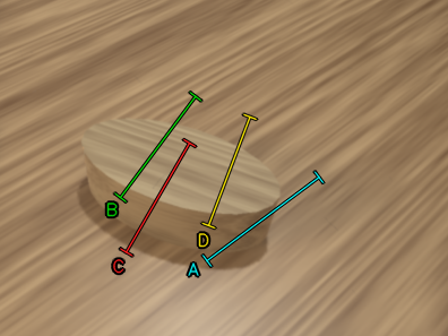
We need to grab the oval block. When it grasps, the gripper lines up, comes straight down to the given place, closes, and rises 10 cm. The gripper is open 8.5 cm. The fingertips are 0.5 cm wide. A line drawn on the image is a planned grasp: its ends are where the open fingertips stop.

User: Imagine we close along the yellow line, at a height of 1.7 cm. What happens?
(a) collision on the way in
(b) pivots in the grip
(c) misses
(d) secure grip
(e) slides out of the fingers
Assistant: a
